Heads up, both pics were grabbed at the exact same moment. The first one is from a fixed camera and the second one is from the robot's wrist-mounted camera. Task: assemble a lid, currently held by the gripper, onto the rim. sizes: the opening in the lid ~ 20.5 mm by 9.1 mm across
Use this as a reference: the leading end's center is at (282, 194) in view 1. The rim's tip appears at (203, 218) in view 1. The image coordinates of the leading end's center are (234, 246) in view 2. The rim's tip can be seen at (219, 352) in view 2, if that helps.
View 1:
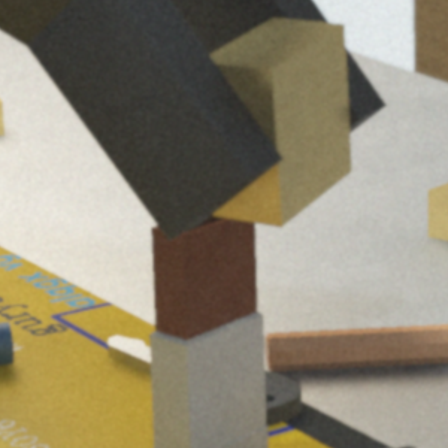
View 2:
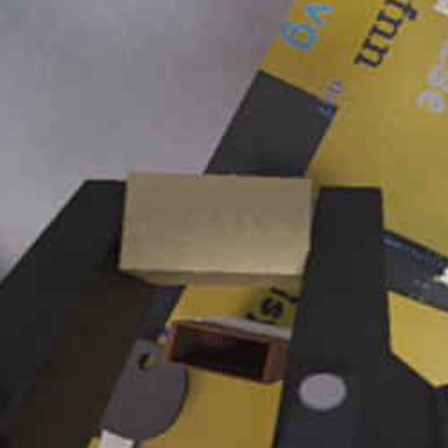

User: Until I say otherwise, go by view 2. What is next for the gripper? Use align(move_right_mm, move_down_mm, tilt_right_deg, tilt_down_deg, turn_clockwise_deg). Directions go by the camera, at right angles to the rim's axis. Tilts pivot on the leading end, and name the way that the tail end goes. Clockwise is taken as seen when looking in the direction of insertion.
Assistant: align(-3.6, 17.3, -8, 2, 10)
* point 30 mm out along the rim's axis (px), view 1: (198, 48)
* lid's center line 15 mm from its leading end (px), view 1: (277, 108)
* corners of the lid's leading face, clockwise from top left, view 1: (210, 216), (283, 163), (352, 173), (282, 228)
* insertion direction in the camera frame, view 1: [0.05, 0.98, 0.21]
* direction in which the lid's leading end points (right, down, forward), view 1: [0.10, 0.94, 0.34]
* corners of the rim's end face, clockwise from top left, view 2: (171, 319), (277, 342), (267, 385), (160, 362)
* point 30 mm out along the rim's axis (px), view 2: (164, 359)
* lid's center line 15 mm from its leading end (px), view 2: (225, 234)
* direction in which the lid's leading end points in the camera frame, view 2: [-0.10, 0.19, 0.98]
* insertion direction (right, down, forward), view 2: [0.04, 0.17, 0.99]
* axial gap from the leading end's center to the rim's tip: 7 mm
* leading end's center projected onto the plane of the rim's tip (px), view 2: (243, 250)
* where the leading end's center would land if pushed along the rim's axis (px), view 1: (283, 236)
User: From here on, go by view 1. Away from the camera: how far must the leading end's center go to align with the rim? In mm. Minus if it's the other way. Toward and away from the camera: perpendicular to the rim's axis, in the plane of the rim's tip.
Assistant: +12
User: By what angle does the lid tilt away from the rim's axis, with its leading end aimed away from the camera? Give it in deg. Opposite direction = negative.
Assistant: +8
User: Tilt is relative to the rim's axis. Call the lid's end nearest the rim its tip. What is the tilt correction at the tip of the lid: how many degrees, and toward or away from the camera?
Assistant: 8° toward the camera
